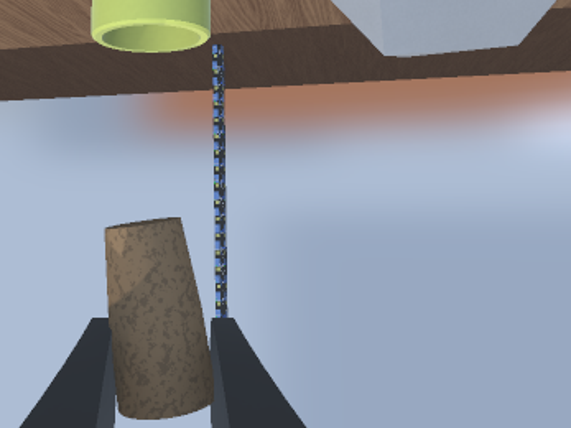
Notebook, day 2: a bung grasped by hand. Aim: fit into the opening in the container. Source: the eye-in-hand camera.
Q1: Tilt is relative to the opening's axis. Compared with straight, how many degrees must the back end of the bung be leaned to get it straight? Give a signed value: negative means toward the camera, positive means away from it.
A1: -3°
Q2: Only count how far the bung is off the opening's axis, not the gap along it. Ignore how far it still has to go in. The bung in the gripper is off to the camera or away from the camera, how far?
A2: Away from the camera, 7.2 mm.
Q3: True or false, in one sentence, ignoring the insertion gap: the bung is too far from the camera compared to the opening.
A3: True, it is too far from the camera.
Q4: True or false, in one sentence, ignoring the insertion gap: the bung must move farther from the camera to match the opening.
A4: False, it must not move farther from the camera.
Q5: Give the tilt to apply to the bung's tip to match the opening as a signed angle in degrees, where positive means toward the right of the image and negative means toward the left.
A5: +8°
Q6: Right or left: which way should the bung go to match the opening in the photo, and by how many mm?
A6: Right, 1.3 mm
